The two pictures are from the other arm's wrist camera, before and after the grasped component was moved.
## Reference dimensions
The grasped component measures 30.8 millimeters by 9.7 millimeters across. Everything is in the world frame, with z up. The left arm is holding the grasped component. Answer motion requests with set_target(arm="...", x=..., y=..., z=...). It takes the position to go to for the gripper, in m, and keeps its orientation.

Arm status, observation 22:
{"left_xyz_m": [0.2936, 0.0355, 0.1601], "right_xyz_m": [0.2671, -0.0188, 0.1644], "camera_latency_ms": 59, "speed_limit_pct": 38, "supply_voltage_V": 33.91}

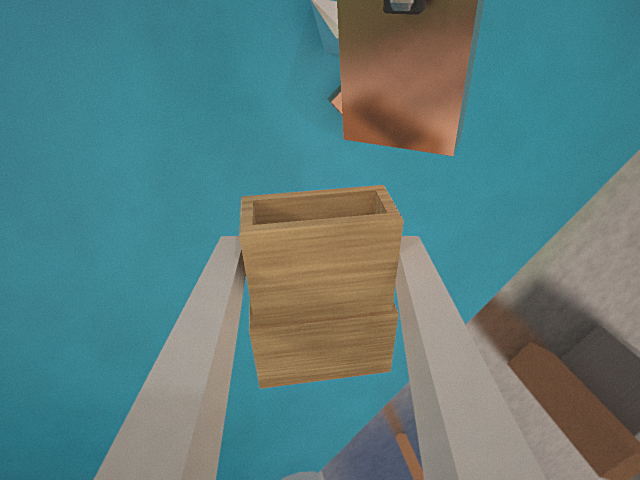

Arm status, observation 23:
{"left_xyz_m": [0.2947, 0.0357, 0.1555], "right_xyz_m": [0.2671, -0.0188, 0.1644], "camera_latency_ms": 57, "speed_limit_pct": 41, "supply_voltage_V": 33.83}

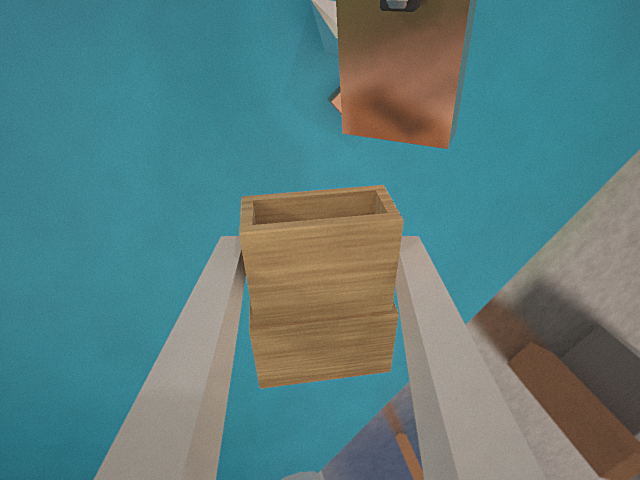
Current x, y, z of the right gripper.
[0.2671, -0.0188, 0.1644]
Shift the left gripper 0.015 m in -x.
set_target(arm="left", x=0.2797, y=0.0357, z=0.1555)
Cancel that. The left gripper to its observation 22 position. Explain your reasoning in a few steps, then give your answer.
Now at [0.2947, 0.0357, 0.1555]
Move by [-0.0011, -0.0002, 0.0046]
x: 0.2947 - 0.0011 = 0.2936
y: 0.0357 - 0.0002 = 0.0355
z: 0.1555 + 0.0046 = 0.1601
So: set_target(arm="left", x=0.2936, y=0.0355, z=0.1601)
